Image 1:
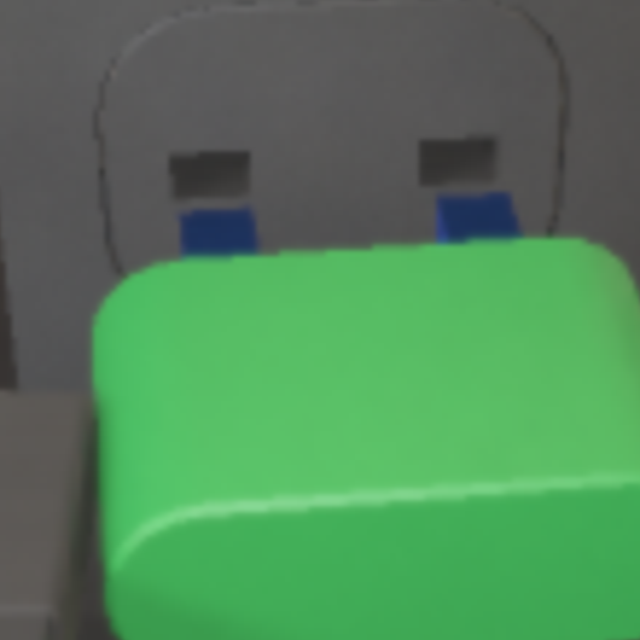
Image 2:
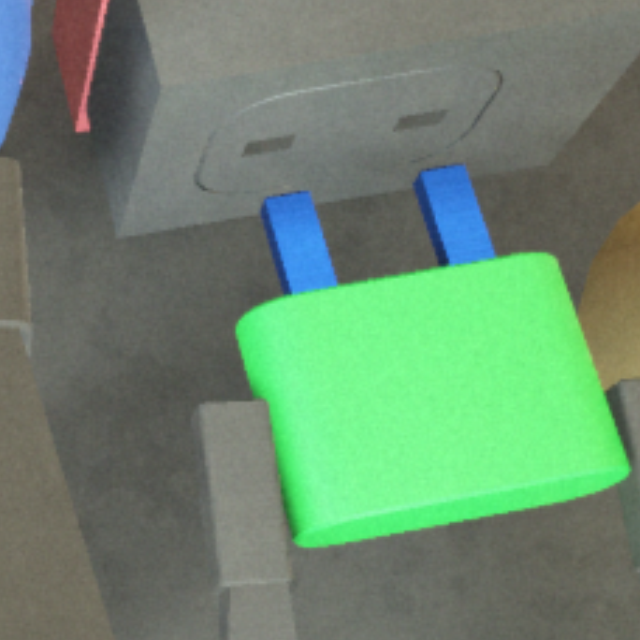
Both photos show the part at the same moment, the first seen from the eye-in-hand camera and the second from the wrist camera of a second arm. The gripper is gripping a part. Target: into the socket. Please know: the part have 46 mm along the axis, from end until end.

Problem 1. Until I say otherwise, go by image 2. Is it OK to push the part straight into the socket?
Yes. It's lined up and straight, so slide it straight in.

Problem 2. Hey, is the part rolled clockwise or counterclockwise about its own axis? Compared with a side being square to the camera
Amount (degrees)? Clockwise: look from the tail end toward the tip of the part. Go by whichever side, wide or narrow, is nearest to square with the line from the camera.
clockwise, 19.9°
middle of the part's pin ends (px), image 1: [344, 218]
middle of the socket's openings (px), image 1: [335, 168]
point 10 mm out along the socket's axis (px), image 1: [347, 231]
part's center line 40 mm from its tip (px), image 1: [407, 523]
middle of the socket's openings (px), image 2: [344, 133]
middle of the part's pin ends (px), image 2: [360, 184]
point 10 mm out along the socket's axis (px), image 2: [364, 197]
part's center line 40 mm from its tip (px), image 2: [447, 462]
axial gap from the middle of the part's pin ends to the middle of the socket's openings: 8.0 mm
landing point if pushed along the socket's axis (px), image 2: [344, 133]
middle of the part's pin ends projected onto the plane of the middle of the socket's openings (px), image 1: [334, 168]

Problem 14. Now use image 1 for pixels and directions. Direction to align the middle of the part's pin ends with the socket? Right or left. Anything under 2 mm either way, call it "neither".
neither
